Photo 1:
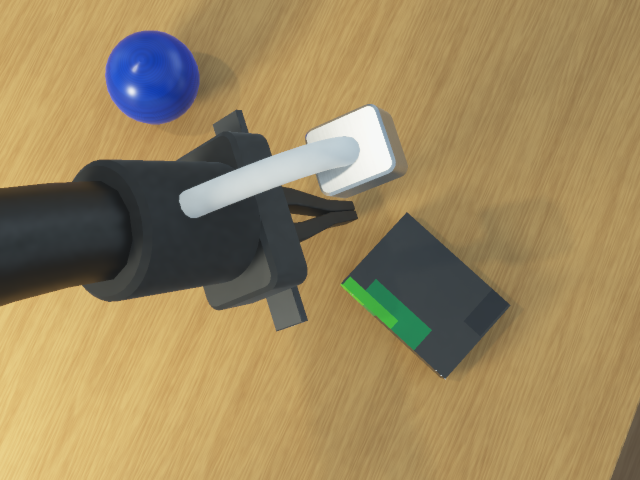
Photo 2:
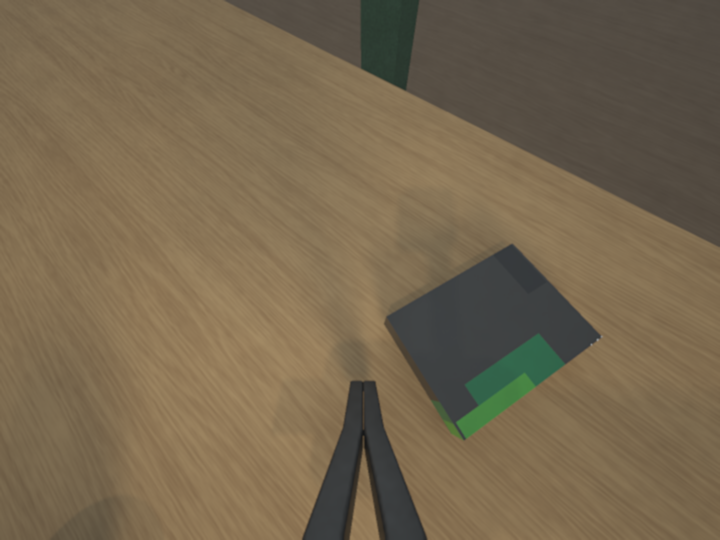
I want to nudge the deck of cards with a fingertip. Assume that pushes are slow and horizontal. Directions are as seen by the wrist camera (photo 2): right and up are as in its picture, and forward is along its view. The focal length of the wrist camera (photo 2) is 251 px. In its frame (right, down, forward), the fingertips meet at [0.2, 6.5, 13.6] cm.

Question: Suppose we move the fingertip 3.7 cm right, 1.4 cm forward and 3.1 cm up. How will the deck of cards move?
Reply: It slides, and turns clockwise by about 15° (seen from above).

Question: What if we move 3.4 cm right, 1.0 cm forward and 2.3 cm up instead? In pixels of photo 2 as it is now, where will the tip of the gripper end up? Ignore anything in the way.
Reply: [422, 343]
